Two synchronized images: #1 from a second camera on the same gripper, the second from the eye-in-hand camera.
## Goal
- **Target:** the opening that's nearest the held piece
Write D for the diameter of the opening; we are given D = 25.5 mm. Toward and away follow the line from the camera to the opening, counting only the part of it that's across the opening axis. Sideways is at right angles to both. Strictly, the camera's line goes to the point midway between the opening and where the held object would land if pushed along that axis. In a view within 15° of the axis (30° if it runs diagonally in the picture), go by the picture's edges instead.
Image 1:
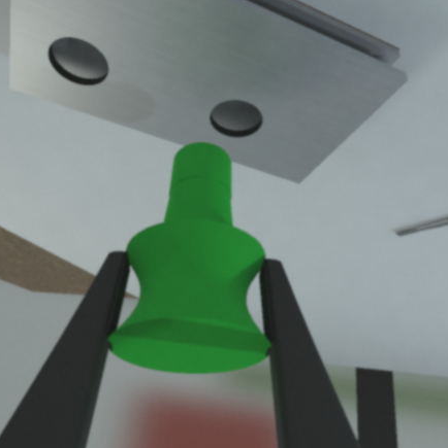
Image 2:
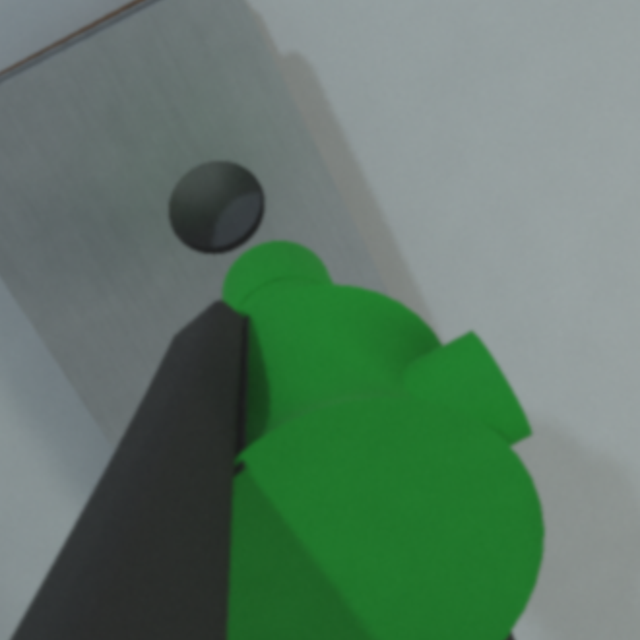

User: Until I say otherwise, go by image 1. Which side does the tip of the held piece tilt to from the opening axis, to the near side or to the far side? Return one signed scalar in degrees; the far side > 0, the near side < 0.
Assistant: 5
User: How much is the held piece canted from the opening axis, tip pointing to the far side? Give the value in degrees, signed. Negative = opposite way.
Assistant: 5
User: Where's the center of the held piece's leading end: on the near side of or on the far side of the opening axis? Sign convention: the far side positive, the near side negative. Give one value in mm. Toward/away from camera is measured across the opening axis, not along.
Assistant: -1
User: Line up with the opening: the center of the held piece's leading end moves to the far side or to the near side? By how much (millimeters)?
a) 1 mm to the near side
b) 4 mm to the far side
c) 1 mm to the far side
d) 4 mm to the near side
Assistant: c
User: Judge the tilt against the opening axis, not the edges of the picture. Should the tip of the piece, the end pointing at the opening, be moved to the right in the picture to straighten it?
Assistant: Yes
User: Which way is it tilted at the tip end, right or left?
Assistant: left
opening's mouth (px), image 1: (236, 119)
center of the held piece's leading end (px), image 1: (202, 161)
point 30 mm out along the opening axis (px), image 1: (232, 169)
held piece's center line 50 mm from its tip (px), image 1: (195, 266)
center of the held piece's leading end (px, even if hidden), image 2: (275, 289)
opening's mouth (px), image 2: (217, 208)
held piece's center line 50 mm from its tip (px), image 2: (321, 430)
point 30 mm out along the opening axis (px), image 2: (240, 253)
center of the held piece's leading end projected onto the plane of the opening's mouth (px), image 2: (249, 242)
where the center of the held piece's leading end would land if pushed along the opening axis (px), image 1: (209, 114)
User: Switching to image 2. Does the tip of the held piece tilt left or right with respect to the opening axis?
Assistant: right
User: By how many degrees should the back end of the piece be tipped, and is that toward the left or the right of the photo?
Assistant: 5°, toward the right.
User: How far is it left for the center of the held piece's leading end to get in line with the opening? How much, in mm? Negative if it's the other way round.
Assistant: 3
